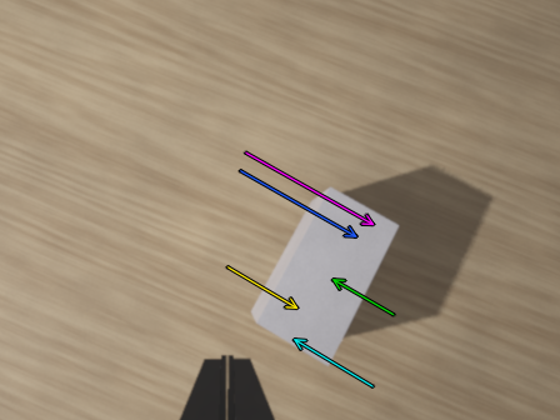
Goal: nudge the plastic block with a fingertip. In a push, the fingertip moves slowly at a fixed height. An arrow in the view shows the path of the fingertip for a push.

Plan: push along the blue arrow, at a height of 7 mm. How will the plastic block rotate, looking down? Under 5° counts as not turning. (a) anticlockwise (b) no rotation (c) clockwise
c
